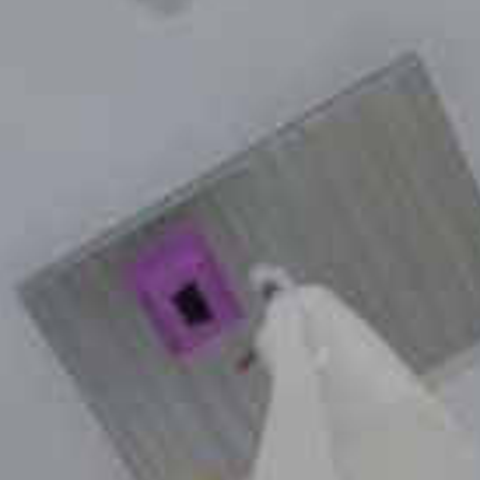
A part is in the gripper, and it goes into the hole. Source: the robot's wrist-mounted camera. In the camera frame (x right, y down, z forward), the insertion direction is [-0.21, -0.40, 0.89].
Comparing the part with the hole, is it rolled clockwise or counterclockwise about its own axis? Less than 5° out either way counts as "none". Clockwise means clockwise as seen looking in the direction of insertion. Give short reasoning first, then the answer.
Across its tip, its midline runs from (254, 280) to (271, 262)
Matched to the hole, that would run from (252, 277) to (274, 265)
So it's rolled about 19° counterclockwise
So: Counterclockwise
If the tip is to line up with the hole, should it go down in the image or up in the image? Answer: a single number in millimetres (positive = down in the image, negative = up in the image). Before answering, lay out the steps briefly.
Tip at (263, 271), hole at (192, 305)
Gap along the axis ≈ 12.3 mm
Pushed straight in, it lands at (246, 250)
Its miss has a component of 51.7 px up in the image
Scale that way ≈ 6.09 px/mm
Offset = 51.7 / 6.09 = 8.5 mm
So: 8.5
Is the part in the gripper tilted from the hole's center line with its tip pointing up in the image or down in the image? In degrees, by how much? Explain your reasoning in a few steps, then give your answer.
Tip at (263, 271)
50 mm back along its center line: (372, 414)
If it were straight, that would be at (355, 386)
The difference has a component of 30.5 px down in the image
At about 7.9 px/mm, that's 30.5 / 7.9 = 3.9 mm
Its rear end leans asin(3.9 / 50) = 4° that way, so its tip points up in the image
So: 4° up
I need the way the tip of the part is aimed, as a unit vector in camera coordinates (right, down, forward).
[-0.25, -0.47, 0.85]
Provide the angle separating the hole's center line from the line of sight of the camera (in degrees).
20
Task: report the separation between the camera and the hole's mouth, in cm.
21.7 cm
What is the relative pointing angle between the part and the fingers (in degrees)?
13
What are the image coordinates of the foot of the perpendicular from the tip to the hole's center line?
(205, 329)
